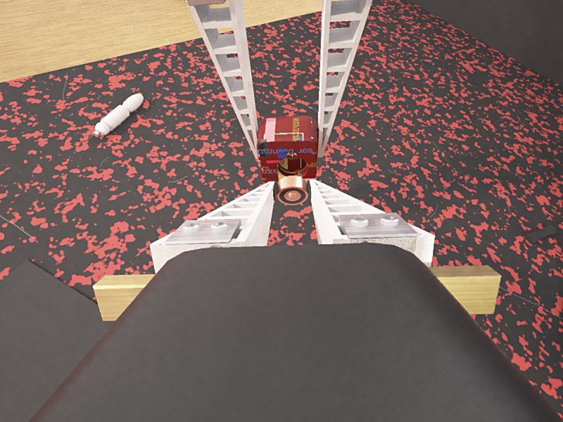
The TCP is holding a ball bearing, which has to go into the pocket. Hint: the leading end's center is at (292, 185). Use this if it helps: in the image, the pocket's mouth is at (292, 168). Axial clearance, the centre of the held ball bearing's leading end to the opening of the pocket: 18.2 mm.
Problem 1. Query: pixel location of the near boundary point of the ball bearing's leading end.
(292, 175)
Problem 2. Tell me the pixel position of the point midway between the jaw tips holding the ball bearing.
(292, 185)
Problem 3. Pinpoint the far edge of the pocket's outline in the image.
(292, 178)
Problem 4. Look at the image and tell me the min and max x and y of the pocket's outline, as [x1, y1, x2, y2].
[277, 157, 307, 178]
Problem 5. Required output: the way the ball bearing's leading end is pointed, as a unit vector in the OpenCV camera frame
[0.00, -0.82, 0.57]
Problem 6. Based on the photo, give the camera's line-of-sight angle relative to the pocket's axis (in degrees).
45°
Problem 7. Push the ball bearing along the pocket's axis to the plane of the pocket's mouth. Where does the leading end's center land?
(292, 165)
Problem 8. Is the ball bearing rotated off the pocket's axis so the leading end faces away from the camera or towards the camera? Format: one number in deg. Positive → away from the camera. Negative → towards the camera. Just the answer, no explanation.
-2
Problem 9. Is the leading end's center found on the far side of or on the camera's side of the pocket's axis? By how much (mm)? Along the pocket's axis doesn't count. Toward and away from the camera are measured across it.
camera's side, 2.9 mm
